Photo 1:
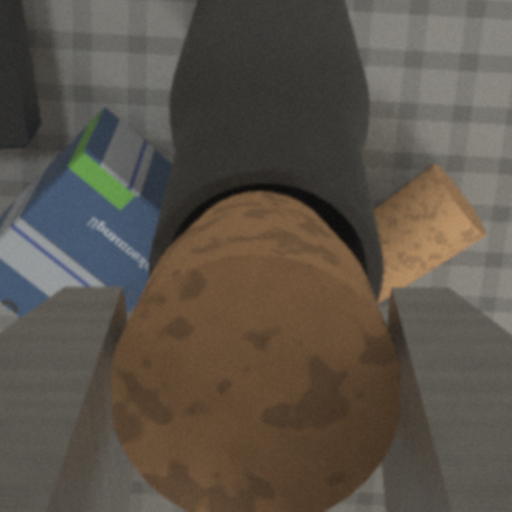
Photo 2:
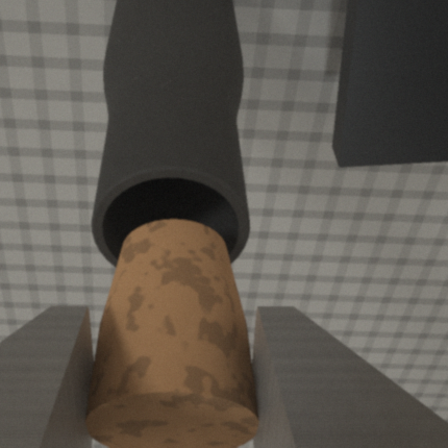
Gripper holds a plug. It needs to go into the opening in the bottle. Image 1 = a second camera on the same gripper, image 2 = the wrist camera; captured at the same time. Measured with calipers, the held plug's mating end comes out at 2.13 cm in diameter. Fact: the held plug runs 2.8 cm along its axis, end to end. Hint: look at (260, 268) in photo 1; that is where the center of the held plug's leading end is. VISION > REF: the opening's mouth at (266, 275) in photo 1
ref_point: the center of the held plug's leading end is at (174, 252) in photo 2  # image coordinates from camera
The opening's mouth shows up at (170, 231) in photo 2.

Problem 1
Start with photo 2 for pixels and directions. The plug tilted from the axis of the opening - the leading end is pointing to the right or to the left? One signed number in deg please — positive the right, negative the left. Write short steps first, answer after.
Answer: Leading end at (174, 252)
20 mm back along its center line: (172, 369)
If it were straight, that would be at (173, 356)
The difference has a component of 0.0 px to the left
At about 7.34 px/mm, that's 0.0 / 7.34 = 0.0 mm
Its tail end leans asin(0.0 / 20) = 0° that way
Answer: 0
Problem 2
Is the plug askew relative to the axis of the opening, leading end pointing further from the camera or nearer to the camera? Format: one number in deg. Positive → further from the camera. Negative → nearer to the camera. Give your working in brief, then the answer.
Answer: If it were straight, the plug would be seen about 44° from end-on
It's seen about 54° from end-on
Its tail end leans 54 - 44 = 10° further from the camera, so its leading end points nearer to the camera
Answer: -10
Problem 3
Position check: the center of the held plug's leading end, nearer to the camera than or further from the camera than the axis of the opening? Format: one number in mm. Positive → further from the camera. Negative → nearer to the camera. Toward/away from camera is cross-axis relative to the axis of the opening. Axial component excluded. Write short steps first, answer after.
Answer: Photo 2: leading end at (174, 252), opening at (170, 231)
Photo 1: leading end at (260, 268), opening at (266, 275)
Let g be the gap along the axis, d the offset away from photo 2's camera, and s the offset to the right in photo 2
s ≈ 0.6 mm
In photo 2 it looks 3.2 mm out along the axis: 0.67 g + 0.74 d = 3.2
In photo 1 it looks -0.7 mm out along the axis: 0.5 g - 0.87 d = -0.7
Solving: g = 2.4 mm, d = 2.2 mm
Answer: 2.2
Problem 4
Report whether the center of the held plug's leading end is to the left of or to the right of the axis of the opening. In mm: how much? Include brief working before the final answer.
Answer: Leading end at (174, 252), opening at (170, 231)
Gap along the axis ≈ 2.4 mm
Pushed straight in, it lands at (174, 241)
Its miss has a component of 3.9 px to the right
Scale that way ≈ 6.2 px/mm
Offset = 3.9 / 6.2 = 0.6 mm
Answer: right, 0.6 mm
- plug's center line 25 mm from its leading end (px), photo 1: (256, 376)
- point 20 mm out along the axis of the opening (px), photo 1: (263, 389)
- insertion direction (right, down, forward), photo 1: [0.01, -0.35, 0.94]
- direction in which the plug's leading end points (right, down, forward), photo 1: [0.00, -0.19, 0.98]
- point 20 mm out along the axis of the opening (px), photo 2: (168, 331)
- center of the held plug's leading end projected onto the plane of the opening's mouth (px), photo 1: (260, 257)
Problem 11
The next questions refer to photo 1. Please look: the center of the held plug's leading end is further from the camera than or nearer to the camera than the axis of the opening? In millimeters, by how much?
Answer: nearer, 2.2 mm
